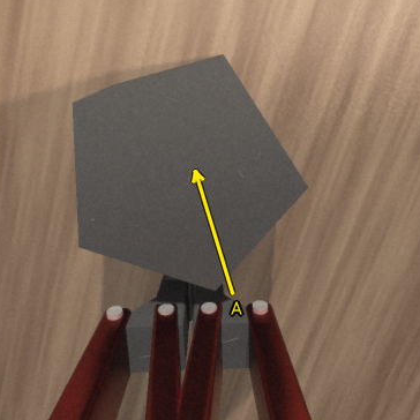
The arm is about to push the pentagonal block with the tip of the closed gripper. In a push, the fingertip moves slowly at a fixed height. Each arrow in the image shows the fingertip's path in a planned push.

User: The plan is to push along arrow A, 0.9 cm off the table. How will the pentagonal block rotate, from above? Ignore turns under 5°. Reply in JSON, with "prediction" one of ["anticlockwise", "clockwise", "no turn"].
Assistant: {"prediction": "no turn"}
